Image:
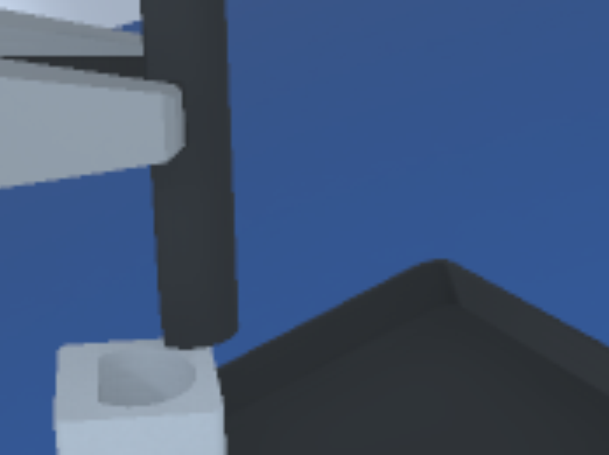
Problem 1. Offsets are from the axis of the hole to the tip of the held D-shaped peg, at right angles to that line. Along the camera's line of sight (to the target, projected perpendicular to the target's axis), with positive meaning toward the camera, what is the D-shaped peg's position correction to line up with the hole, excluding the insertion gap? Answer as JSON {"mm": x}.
{"mm": 10.3}
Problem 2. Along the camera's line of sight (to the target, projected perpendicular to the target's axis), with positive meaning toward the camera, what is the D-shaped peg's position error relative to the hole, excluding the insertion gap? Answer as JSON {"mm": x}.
{"mm": -10.3}
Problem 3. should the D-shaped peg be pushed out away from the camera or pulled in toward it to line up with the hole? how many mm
pulled in toward the camera, 10.3 mm
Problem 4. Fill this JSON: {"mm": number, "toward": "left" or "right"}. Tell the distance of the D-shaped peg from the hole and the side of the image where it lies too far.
{"mm": 5.9, "toward": "right"}
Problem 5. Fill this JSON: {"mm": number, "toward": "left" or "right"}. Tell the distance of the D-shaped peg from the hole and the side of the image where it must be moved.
{"mm": 5.9, "toward": "left"}
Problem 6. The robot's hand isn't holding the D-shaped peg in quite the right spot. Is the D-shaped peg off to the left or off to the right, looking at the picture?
It's off to the right.
